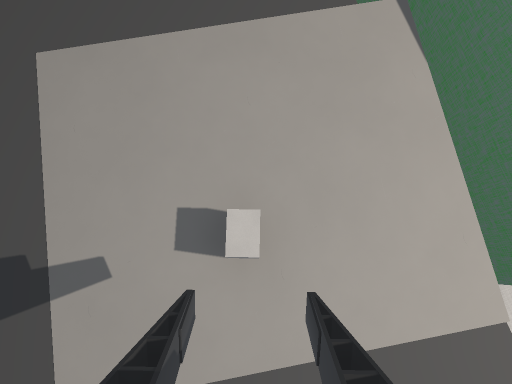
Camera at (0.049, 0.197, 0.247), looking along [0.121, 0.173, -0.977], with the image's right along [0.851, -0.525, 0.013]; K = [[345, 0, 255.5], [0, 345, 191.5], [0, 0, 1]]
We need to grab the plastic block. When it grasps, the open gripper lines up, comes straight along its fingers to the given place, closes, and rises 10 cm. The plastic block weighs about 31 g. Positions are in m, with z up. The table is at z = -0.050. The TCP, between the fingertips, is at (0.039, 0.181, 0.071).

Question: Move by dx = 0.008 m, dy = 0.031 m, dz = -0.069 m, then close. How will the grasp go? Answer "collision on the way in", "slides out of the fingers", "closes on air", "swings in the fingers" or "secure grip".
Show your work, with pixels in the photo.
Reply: Open fingertips: (199, 248) and (276, 249)
Their height above the table: 0.053 m
Way in: clear.
Between the pads: nothing. They close 0.012 m short of it.
Answer: closes on air
